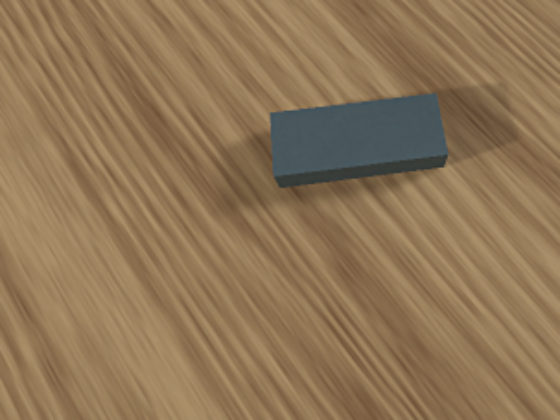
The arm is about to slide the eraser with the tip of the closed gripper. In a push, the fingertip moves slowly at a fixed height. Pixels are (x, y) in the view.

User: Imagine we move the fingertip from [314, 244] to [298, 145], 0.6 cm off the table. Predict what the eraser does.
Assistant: It slides, and turns clockwise by about 35° (seen from above).
